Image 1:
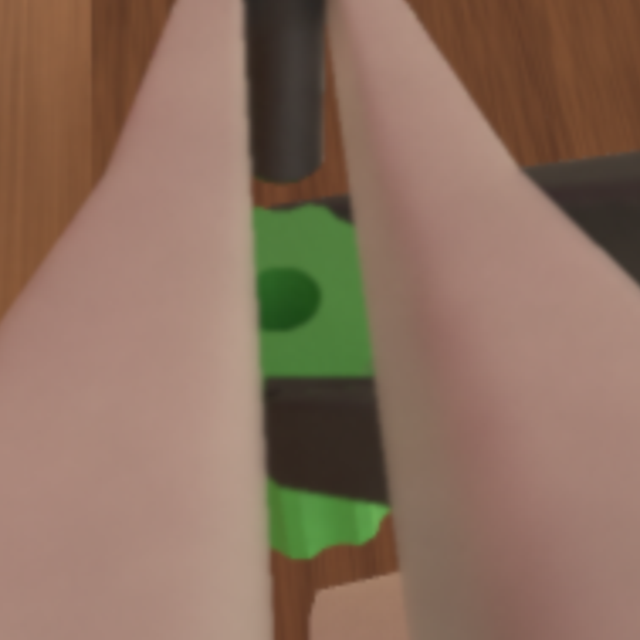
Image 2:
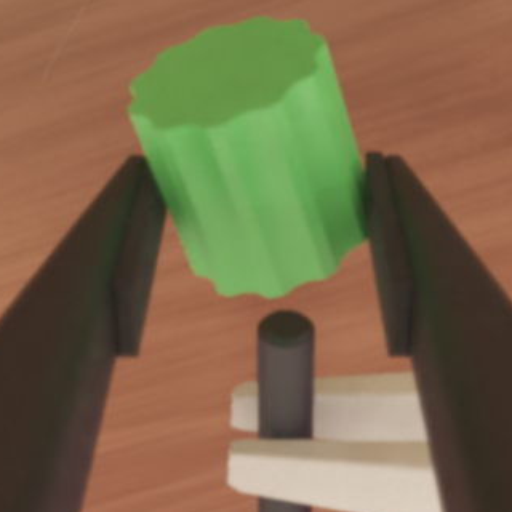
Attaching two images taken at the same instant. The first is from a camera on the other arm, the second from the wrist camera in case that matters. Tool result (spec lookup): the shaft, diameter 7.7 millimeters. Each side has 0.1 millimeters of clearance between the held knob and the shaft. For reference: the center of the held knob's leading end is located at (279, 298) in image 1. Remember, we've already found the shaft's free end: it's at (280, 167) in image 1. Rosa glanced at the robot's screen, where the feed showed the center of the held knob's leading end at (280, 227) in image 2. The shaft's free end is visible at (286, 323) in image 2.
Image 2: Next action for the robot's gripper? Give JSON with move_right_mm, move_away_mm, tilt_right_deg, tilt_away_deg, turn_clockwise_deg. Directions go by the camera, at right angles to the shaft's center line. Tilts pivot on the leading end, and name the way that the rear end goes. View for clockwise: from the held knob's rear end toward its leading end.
{"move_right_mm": 0.7, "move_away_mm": 0.2, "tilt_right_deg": 16, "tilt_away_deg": 7, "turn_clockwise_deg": 0}
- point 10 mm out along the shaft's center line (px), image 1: (278, 262)
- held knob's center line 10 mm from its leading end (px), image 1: (289, 366)
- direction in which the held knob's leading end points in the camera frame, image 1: [-0.12, -0.78, -0.62]
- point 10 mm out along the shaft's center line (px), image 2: (286, 257)
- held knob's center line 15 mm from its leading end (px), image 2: (247, 131)
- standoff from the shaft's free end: 14 mm
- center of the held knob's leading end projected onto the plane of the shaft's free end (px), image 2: (280, 324)
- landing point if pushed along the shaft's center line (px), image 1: (281, 163)
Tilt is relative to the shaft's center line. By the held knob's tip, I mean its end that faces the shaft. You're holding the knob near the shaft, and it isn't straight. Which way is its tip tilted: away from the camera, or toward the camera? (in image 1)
toward
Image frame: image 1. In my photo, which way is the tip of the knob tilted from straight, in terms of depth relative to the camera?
Toward the camera
